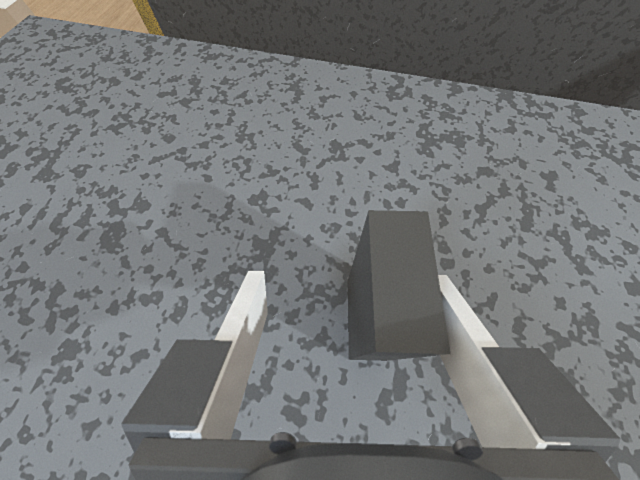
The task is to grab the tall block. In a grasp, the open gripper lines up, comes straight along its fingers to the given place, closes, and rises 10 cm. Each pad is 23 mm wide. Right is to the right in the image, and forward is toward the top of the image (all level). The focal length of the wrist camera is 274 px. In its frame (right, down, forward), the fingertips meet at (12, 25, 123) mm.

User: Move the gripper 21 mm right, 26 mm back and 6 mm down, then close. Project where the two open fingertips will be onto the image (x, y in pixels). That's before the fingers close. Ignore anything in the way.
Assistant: (311, 355) and (479, 359)

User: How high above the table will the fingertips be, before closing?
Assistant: 74 mm

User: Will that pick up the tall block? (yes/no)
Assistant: yes
